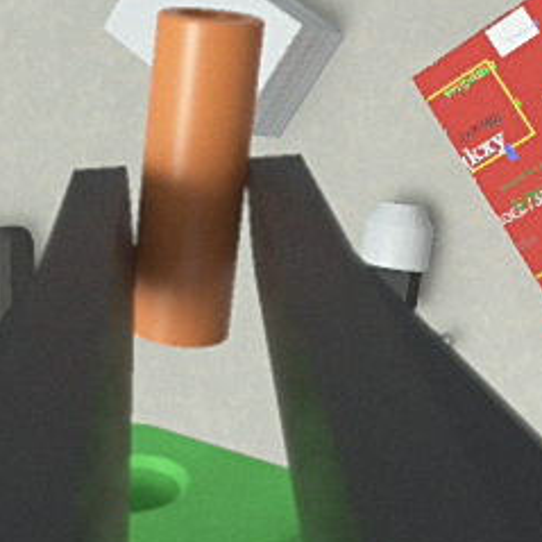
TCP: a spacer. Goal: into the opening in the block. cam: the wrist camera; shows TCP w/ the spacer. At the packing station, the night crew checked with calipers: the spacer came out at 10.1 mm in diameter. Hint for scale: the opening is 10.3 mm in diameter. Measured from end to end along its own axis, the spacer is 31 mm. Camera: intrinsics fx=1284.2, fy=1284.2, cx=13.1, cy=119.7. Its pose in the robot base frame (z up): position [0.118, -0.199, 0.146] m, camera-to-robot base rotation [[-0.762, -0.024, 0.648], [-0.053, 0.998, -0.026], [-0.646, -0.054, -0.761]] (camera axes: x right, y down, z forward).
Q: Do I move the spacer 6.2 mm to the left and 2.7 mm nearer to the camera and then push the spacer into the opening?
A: Not yet. Tilt the spacer's back end 10° to the left, pivoting on its leading end. Then make that move, and guide it straight in.

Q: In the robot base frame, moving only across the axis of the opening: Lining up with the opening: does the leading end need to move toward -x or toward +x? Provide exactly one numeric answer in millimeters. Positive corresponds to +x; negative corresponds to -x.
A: 3.4

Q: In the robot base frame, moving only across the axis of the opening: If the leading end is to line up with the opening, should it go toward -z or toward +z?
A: +z

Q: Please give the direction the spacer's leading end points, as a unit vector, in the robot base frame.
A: [0.18, 0.97, -0.18]

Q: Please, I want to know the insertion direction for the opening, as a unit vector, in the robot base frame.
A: [0.03, 0.96, -0.27]

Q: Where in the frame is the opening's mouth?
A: (127, 482)

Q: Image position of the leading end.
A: (177, 327)

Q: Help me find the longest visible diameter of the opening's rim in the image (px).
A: 103

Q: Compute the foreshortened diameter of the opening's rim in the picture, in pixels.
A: 49

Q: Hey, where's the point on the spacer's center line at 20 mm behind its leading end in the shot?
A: (198, 131)

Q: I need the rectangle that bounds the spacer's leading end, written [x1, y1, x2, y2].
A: [127, 308, 228, 348]

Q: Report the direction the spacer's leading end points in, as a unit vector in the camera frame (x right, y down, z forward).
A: [-0.07, 0.97, 0.23]

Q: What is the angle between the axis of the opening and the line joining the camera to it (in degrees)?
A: 63

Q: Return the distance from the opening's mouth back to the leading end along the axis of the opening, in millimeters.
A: 14.9

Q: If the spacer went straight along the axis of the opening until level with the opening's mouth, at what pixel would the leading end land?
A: (188, 466)

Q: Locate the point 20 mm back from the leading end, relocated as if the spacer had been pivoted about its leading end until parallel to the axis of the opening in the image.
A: (162, 130)
